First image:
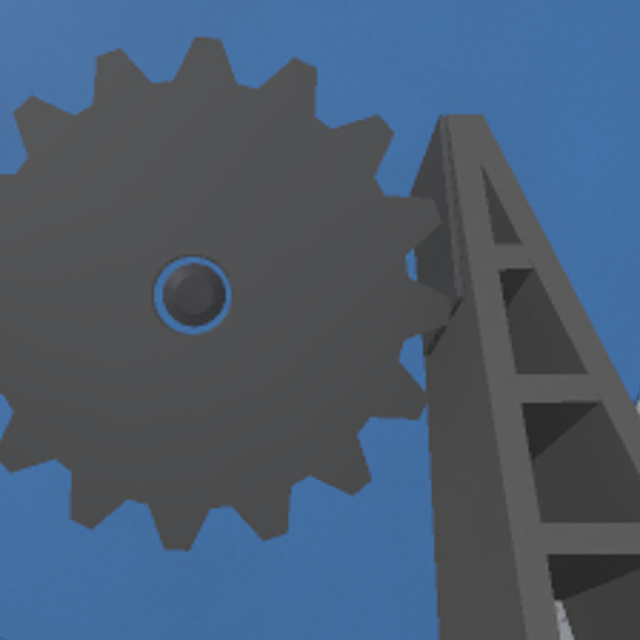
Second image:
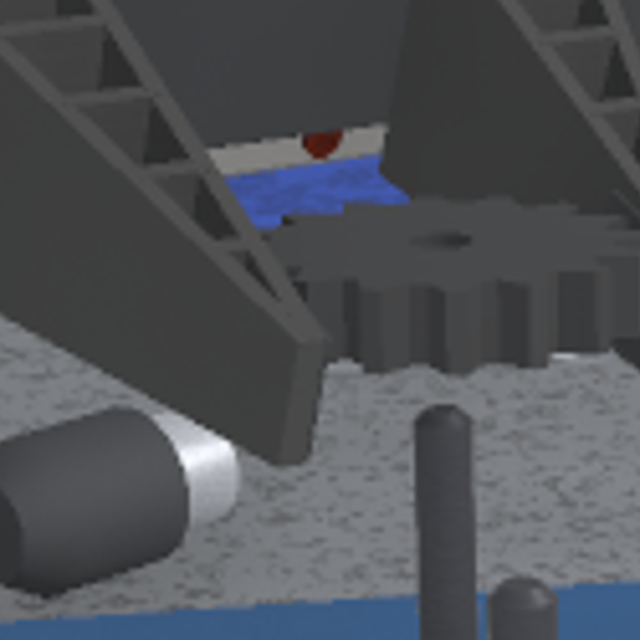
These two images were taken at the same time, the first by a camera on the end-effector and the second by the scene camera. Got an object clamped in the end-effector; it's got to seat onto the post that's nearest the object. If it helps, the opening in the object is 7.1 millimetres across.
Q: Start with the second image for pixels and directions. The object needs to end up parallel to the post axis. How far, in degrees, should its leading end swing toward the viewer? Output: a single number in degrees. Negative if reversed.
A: 0
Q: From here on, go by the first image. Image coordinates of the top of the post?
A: [194, 295]
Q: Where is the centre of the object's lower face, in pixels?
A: [192, 295]
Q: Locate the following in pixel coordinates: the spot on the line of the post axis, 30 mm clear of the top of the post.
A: [194, 299]
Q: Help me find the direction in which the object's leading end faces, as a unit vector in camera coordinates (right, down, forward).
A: [0.04, -0.03, 1.00]
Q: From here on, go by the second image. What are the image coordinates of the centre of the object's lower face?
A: [441, 321]
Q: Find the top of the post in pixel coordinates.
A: [442, 409]
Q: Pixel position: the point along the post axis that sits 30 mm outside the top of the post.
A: [435, 127]
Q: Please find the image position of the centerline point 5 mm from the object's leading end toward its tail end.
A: [441, 274]
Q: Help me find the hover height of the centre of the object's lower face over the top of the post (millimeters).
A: 9.6
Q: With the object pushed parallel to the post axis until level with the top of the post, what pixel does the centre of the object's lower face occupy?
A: [444, 409]
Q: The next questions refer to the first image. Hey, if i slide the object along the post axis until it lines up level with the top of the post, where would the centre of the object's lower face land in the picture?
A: [192, 294]
